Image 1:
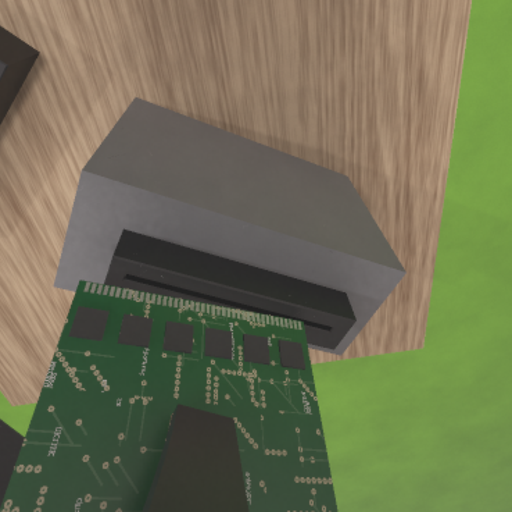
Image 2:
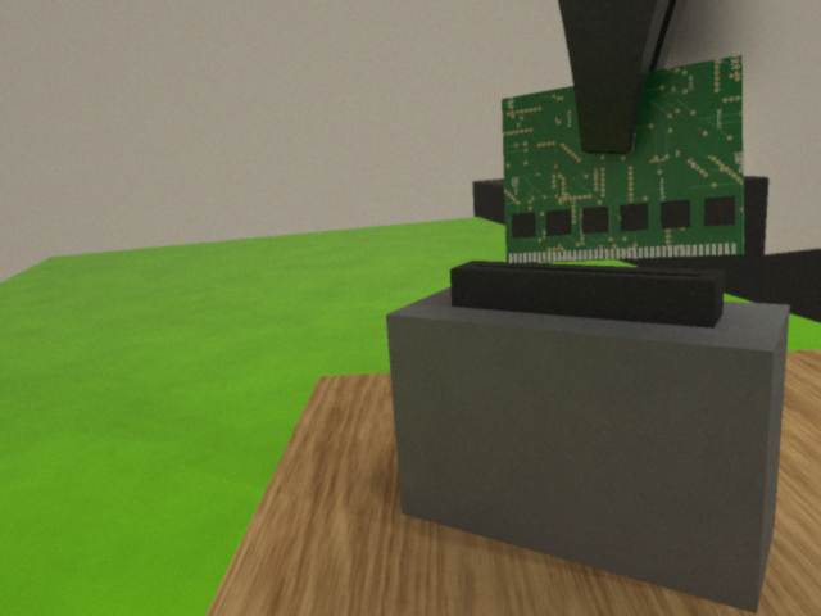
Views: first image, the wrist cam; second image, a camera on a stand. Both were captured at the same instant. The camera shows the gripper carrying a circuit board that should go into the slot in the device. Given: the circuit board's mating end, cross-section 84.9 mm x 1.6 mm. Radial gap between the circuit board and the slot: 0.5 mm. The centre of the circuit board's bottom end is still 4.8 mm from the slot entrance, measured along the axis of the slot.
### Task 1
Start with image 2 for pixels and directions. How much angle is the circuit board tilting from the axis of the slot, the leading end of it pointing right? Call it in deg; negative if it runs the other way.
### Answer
1
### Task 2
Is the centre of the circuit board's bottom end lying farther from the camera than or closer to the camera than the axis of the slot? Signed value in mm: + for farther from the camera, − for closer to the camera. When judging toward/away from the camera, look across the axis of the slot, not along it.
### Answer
-5.9
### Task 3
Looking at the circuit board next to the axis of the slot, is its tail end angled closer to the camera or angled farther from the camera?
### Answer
Farther
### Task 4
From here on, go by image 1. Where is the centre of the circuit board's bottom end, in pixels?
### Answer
(201, 303)
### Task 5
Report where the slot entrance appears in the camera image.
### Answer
(235, 305)
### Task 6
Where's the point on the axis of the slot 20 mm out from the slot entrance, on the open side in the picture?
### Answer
(236, 350)
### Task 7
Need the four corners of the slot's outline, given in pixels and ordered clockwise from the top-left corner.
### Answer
(129, 275), (330, 327), (327, 331), (127, 280)
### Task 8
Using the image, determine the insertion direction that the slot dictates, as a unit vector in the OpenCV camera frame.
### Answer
[-0.06, -0.48, 0.88]
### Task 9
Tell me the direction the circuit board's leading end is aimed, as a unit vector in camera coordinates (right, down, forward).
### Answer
[-0.06, -0.63, 0.77]
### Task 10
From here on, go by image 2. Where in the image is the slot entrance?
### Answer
(577, 270)
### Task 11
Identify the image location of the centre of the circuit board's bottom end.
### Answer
(614, 259)
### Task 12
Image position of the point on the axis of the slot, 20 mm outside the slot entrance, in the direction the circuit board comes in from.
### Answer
(577, 217)
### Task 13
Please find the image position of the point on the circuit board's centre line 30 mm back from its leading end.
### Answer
(612, 176)
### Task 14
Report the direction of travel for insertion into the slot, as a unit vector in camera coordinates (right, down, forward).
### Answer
[0.07, 0.97, 0.24]
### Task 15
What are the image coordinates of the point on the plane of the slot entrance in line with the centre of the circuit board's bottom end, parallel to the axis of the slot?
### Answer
(614, 272)
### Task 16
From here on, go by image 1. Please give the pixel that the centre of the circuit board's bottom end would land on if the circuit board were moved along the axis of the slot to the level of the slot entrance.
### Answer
(201, 293)
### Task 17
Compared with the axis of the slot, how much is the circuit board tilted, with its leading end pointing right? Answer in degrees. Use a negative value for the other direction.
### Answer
-1
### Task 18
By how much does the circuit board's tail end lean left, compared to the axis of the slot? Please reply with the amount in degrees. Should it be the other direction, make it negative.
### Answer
-1
